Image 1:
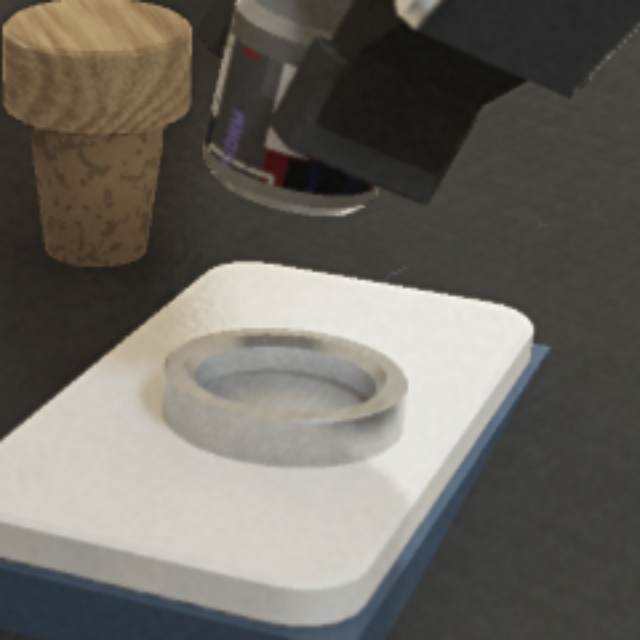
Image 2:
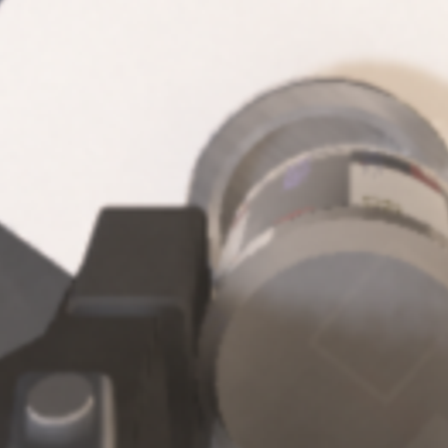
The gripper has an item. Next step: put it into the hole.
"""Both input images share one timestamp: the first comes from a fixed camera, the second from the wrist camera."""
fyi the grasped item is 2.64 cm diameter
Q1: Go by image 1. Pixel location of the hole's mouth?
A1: (285, 371)
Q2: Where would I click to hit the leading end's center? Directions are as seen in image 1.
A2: (287, 183)
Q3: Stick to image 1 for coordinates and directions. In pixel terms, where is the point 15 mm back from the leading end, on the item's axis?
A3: (310, 88)
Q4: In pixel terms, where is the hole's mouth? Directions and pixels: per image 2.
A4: (327, 224)
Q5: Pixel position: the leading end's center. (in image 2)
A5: (352, 263)
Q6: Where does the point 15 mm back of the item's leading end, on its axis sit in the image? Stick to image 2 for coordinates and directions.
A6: (352, 322)
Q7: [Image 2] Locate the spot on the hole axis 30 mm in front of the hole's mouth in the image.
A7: (352, 281)
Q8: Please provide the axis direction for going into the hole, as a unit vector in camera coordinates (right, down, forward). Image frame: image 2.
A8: [-0.11, -0.02, 0.99]
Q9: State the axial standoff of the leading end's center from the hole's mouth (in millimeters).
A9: 29.8
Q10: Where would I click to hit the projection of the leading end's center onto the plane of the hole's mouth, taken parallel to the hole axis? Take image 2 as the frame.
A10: (326, 209)
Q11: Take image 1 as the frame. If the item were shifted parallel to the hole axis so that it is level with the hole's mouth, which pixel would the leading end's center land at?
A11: (274, 371)
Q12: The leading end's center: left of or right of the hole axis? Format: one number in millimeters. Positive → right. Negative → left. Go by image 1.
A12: -1.7
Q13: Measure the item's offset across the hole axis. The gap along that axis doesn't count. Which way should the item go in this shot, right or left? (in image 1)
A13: It should go right.
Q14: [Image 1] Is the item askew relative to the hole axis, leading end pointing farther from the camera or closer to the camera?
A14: farther
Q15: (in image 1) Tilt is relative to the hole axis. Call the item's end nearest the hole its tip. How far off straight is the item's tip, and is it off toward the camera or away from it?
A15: 3°, away from the camera
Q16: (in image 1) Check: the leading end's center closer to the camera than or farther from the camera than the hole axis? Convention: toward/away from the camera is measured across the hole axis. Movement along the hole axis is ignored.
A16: closer
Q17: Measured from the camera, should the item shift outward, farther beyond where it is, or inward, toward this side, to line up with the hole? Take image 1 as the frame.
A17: Outward
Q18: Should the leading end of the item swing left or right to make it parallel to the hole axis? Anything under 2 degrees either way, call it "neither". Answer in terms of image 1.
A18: right
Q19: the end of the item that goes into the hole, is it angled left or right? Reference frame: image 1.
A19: left
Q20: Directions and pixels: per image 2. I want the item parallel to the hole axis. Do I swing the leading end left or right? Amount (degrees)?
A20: 6 degrees left
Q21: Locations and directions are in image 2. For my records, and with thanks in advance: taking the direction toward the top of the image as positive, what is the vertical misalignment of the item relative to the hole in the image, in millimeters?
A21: +1.9 mm
